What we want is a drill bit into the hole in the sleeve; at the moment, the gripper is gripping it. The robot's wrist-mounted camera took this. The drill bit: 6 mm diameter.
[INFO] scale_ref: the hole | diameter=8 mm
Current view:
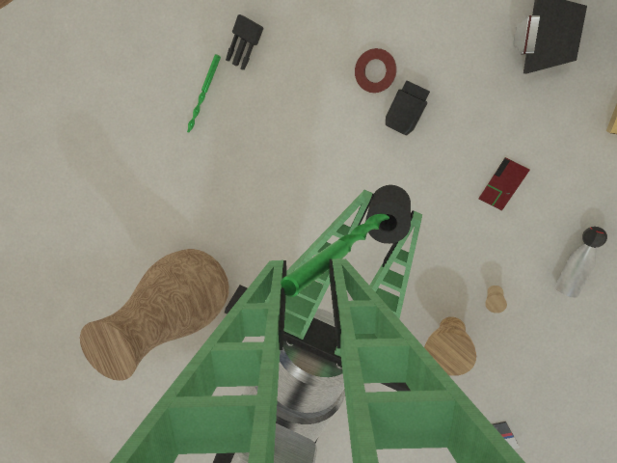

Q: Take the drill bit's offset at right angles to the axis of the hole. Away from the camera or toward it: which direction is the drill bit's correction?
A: Away from the camera.

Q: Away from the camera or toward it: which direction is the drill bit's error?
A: Toward the camera.

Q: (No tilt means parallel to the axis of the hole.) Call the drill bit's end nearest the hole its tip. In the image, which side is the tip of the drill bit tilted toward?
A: Right

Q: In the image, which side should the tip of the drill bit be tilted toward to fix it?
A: Left

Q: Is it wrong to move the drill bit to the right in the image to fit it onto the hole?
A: No

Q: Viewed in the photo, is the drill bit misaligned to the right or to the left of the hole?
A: Left

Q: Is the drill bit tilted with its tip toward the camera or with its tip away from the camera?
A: It's tilted 3° with its tip away from the camera.

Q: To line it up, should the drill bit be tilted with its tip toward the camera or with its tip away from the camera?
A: Tilt it 3° with its tip toward the camera.
